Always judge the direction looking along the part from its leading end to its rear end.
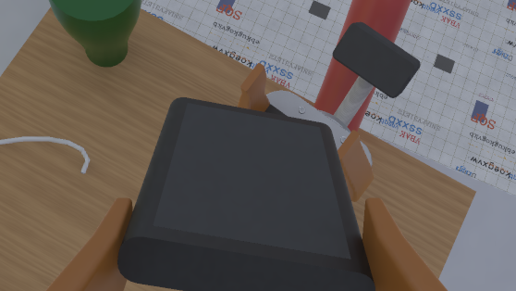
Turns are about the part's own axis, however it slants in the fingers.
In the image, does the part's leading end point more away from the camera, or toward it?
Away
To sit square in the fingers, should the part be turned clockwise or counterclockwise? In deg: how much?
Clockwise, 11.1°
